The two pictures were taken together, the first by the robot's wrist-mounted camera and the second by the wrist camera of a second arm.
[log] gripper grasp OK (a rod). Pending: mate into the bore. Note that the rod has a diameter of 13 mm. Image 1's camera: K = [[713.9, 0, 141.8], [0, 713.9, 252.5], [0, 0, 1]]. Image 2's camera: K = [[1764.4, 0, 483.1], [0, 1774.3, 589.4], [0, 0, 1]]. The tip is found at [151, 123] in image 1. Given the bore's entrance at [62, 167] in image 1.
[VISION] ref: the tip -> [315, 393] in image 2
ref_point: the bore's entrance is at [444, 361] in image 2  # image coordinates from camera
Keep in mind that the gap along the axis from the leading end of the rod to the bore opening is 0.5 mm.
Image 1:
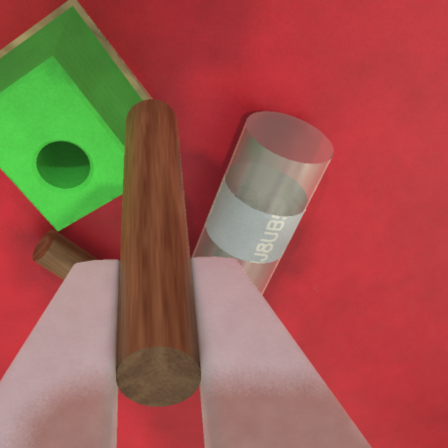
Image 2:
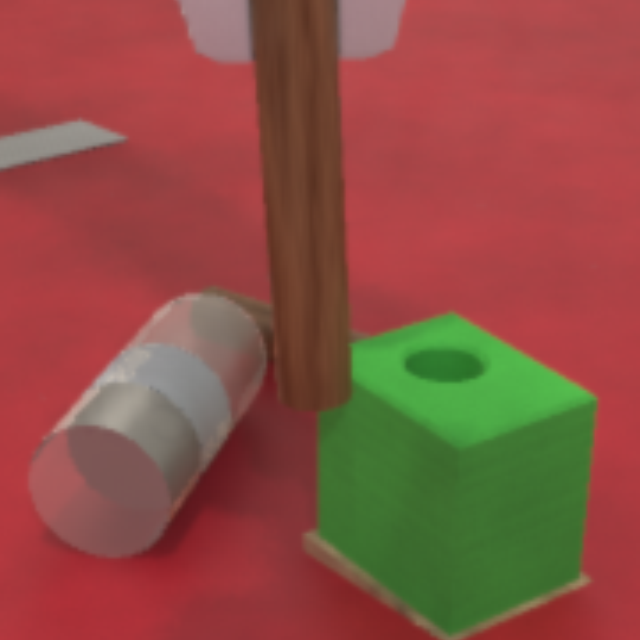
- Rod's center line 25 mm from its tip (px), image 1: [152, 173]
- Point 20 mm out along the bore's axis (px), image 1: [51, 208]
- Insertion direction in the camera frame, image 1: [0.05, -0.59, 0.80]
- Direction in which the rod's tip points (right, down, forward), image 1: [0.00, -0.59, 0.81]
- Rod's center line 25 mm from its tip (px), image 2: [307, 258]
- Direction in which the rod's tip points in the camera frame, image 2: [0.00, 0.82, 0.57]
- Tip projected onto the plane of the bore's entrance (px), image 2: [315, 395]
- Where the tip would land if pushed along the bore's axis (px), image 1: [151, 122]
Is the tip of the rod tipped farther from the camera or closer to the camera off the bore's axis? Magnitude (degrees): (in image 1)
1 degree farther
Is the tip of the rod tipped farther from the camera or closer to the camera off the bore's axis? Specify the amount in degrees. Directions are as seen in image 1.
1 degree farther
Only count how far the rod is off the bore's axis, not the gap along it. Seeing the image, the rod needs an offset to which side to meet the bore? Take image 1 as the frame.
The left
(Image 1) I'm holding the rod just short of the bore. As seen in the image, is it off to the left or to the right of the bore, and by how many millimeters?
To the right, 20 mm
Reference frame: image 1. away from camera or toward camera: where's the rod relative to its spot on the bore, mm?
toward camera, 18 mm
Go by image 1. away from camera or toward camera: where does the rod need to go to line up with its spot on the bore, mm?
away from camera, 18 mm
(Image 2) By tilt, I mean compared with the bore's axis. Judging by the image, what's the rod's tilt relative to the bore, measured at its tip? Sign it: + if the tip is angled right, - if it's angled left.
3°
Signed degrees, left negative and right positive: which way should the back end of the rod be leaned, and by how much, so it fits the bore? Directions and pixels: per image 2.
+3°
